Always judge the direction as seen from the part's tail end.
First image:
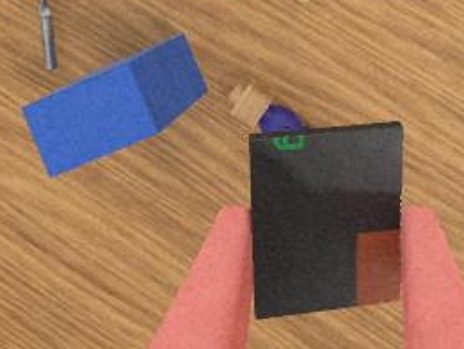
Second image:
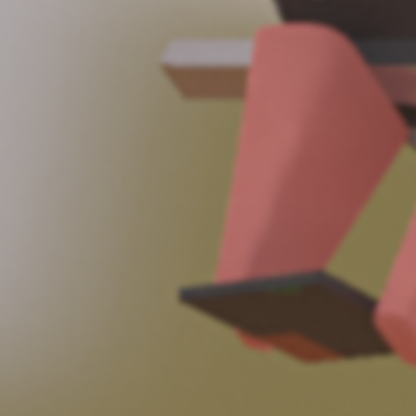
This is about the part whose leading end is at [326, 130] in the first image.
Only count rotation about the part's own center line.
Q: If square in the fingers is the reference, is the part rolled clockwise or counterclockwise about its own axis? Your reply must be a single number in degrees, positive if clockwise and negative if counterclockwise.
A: 10
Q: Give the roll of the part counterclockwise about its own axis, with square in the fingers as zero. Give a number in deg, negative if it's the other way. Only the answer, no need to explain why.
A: -10
